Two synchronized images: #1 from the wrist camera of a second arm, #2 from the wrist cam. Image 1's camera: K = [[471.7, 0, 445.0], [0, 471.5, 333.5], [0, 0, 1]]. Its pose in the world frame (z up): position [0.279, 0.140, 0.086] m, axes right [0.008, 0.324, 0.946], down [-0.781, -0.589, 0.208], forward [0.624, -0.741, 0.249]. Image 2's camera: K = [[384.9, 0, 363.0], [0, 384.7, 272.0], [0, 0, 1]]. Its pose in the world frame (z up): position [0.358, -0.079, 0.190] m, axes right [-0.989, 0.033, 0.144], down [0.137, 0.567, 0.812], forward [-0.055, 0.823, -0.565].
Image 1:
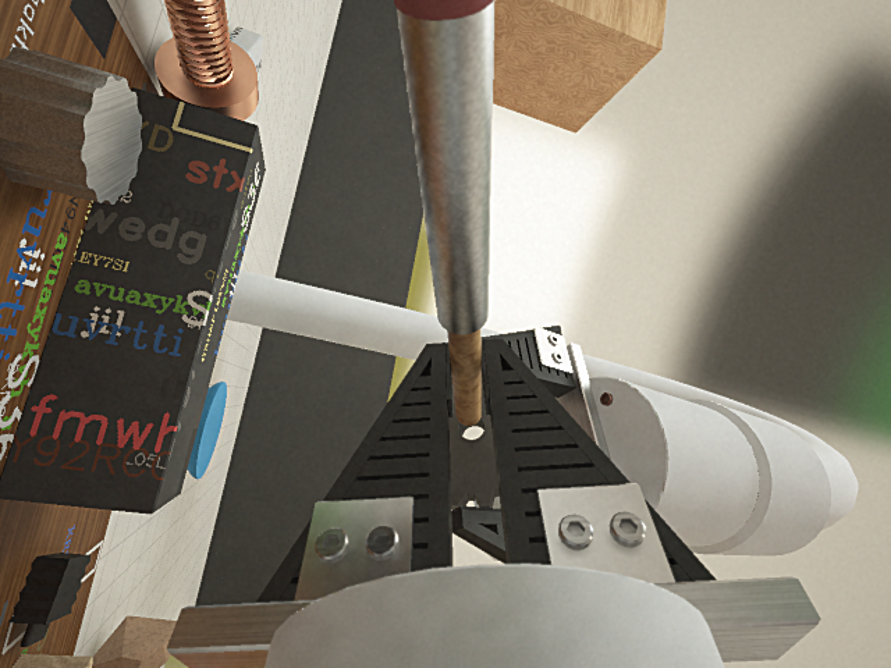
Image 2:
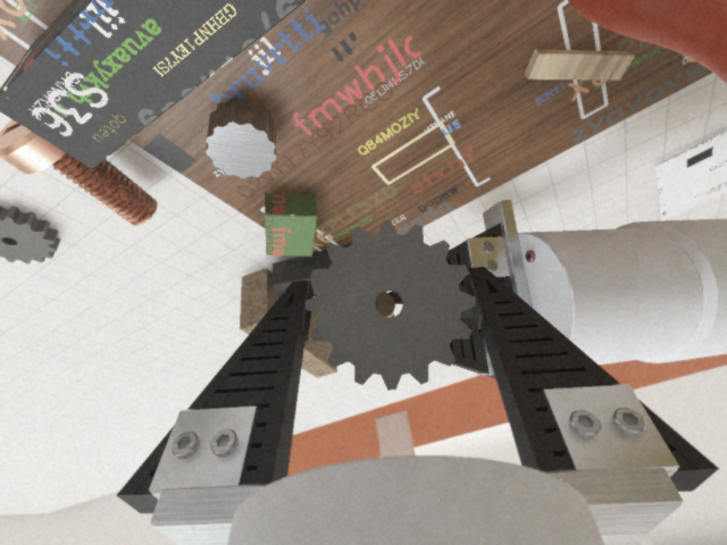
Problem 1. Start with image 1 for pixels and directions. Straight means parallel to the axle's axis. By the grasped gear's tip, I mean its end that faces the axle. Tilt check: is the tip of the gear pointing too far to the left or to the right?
left
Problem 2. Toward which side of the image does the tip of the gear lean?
Left
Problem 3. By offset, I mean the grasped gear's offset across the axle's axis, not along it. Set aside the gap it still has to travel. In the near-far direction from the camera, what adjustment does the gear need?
Move it farther from the camera.
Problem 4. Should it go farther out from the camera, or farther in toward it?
Farther out from the camera, 1.6 mm.
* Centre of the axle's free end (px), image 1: (468, 414)
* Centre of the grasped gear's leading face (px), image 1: (471, 427)
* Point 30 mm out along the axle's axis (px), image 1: (470, 451)
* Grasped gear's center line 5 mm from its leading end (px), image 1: (473, 433)
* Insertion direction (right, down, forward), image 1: [-0.06, -0.57, -0.82]
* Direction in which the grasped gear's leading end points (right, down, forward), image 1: [-0.15, -0.53, -0.83]
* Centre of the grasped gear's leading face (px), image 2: (389, 304)
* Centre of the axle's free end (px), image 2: (383, 305)
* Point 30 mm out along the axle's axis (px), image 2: (384, 290)
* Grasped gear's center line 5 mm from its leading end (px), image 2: (389, 303)
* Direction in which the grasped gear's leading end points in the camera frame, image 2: [0.07, 0.11, 0.99]
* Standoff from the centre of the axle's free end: 5.8 mm
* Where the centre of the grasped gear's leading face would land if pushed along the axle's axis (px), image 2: (389, 306)
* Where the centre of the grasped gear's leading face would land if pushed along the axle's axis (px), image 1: (471, 419)
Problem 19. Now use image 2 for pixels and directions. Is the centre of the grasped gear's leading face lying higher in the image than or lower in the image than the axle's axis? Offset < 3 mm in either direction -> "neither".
neither
